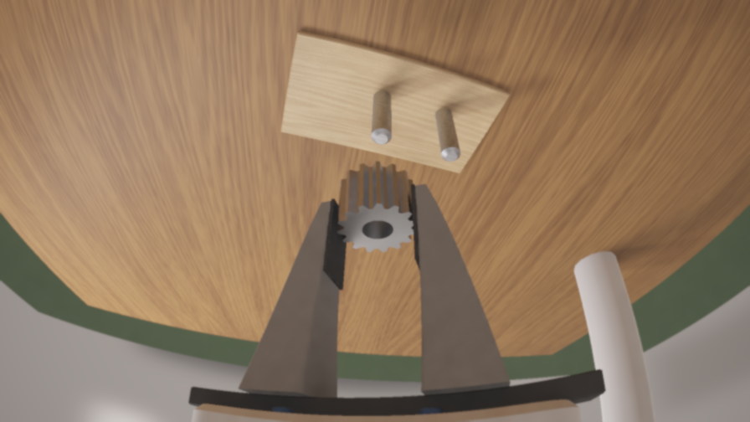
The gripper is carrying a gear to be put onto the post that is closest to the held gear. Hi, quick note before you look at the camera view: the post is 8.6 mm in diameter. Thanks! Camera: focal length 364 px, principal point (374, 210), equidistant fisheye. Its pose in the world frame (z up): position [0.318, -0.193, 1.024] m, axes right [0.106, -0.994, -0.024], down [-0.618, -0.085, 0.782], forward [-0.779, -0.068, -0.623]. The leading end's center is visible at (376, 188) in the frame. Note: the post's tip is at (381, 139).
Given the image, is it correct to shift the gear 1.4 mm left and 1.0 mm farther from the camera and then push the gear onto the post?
No. That move goes the wrong way. Tilt the gear's tail end 2 degrees left, pivoting on its leading end. Shift the gear 1.4 mm right and 1.0 mm farther from the camera. Then push it straight on.

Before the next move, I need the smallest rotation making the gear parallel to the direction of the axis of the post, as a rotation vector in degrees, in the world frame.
[-2, -1, 0]

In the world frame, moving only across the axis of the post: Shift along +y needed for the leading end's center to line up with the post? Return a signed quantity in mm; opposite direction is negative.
-1.5
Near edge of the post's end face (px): (381, 134)
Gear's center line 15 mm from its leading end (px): (377, 221)
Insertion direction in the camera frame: [0.02, -0.78, 0.62]
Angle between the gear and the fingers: 2 degrees
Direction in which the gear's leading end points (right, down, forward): [-0.02, -0.77, 0.63]
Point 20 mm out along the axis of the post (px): (380, 173)
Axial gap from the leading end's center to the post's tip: 28.3 mm
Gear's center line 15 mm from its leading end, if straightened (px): (375, 222)
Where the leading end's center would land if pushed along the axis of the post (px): (378, 137)
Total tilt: 2 degrees
